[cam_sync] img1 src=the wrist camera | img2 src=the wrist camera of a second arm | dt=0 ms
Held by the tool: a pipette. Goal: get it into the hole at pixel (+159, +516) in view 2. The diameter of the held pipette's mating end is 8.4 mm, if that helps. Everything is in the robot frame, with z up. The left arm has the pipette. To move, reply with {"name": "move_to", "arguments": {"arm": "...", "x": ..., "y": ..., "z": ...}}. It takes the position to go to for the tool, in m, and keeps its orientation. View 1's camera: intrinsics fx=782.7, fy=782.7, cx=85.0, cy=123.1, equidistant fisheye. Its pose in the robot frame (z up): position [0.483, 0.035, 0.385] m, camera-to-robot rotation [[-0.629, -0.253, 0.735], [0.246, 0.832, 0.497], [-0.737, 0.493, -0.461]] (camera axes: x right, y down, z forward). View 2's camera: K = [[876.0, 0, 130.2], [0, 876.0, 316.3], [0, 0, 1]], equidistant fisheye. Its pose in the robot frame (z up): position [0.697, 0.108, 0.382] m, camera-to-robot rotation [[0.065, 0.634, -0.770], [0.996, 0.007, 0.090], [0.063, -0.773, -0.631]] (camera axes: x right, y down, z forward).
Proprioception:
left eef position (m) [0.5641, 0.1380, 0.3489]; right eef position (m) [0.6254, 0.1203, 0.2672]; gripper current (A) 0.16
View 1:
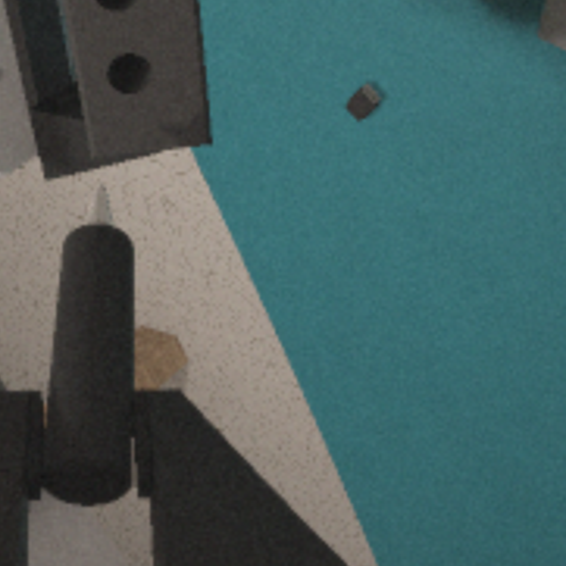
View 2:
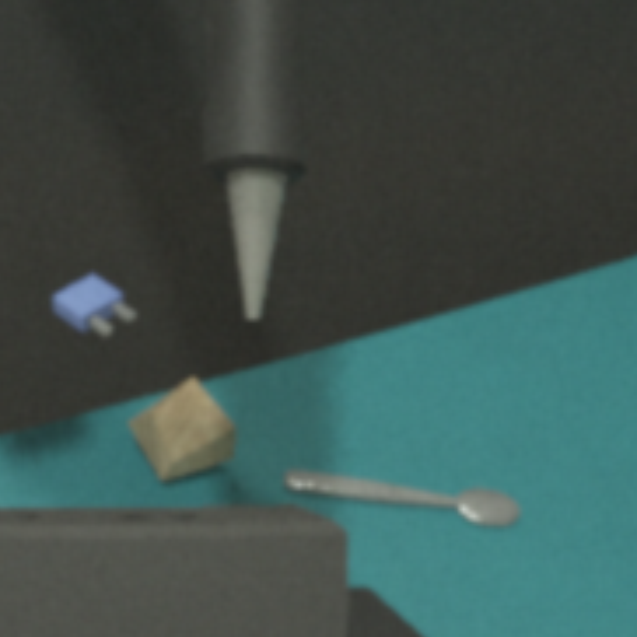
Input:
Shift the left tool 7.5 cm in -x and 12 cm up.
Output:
{"name": "move_to", "arguments": {"arm": "left", "x": 0.4891, "y": 0.1380, "z": 0.4689}}

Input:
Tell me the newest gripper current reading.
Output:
0.16 A
